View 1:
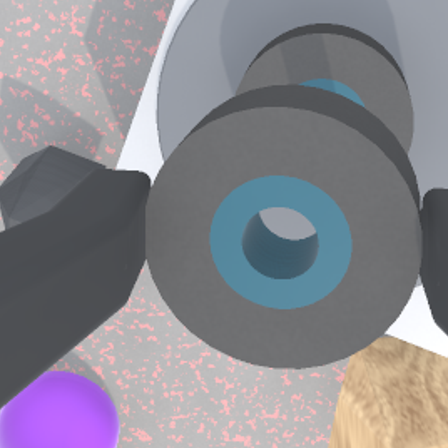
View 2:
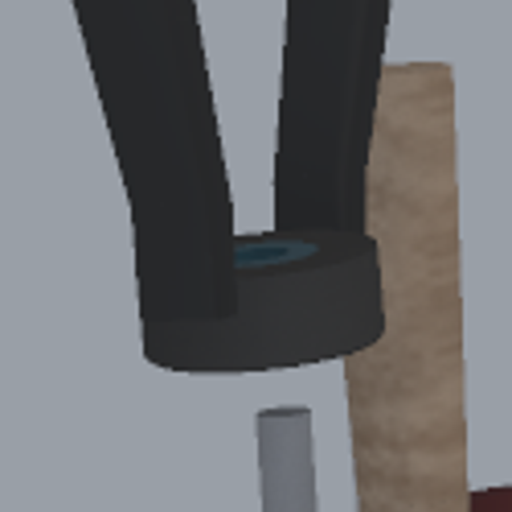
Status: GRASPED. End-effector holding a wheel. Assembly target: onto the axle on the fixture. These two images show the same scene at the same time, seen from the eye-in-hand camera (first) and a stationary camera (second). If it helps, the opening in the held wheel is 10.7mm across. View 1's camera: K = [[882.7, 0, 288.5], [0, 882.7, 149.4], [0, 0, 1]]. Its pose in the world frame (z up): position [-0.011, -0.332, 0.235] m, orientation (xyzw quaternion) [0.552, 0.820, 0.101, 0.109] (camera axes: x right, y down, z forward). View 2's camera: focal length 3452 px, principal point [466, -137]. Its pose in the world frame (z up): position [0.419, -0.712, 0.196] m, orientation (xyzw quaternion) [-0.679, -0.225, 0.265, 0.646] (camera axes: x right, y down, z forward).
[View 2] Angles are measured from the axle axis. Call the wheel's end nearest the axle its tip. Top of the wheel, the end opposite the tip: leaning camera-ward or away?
Camera-ward

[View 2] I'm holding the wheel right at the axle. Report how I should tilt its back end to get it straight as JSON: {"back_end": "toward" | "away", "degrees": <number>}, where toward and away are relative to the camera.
{"back_end": "away", "degrees": 3}

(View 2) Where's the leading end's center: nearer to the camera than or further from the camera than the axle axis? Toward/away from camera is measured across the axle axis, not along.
nearer

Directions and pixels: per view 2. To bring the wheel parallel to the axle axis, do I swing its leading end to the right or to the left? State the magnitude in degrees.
1 degree left
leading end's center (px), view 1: [292, 207]
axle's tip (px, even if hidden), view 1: [313, 190]
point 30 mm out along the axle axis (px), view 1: [303, 265]
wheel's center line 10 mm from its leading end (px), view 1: [284, 231]
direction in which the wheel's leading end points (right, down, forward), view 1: [0.13, -0.28, 0.95]
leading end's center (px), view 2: [265, 345]
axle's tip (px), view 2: [282, 412]
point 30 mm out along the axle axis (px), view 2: [269, 223]
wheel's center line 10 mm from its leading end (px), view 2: [259, 283]
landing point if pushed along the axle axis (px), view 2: [270, 415]
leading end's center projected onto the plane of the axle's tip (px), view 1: [297, 183]

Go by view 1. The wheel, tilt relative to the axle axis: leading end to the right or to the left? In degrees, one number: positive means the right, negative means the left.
3

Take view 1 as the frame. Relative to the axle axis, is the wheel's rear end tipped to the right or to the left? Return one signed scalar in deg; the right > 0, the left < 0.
-3
